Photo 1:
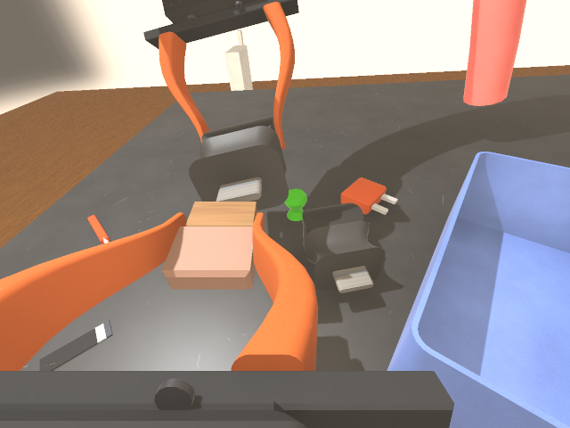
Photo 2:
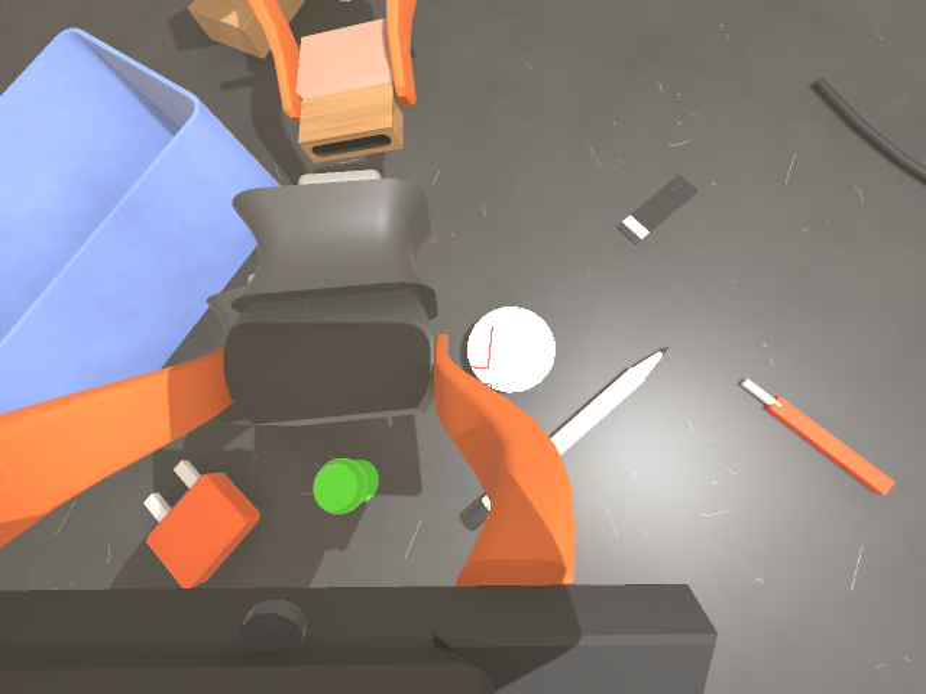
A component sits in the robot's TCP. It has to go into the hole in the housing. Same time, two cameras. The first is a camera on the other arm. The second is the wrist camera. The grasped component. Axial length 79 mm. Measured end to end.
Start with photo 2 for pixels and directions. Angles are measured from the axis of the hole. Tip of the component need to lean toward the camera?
No

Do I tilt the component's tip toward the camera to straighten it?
No.

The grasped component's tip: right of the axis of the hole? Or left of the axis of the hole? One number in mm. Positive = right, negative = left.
-2.9

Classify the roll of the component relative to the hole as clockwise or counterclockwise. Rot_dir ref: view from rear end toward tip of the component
Clockwise

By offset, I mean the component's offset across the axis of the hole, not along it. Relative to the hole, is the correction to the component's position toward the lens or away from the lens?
Toward the lens

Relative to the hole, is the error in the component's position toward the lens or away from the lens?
Away from the lens

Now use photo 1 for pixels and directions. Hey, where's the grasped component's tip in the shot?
(238, 200)

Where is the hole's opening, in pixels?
(226, 208)

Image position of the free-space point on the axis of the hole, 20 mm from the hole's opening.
(232, 185)

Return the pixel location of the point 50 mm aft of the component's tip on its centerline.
(244, 159)

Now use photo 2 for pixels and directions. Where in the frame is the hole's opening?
(351, 145)

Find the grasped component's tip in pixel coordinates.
(340, 176)

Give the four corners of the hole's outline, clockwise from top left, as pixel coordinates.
(309, 147), (386, 133), (392, 144), (317, 157)

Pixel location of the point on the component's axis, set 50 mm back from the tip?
(346, 322)

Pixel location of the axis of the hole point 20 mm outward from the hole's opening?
(348, 198)

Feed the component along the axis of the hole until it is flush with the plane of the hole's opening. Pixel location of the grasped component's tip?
(341, 152)

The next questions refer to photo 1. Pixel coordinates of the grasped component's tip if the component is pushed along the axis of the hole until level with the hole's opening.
(235, 211)

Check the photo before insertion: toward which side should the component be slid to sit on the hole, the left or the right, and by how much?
The left, 5.0 mm

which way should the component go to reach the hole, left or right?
left
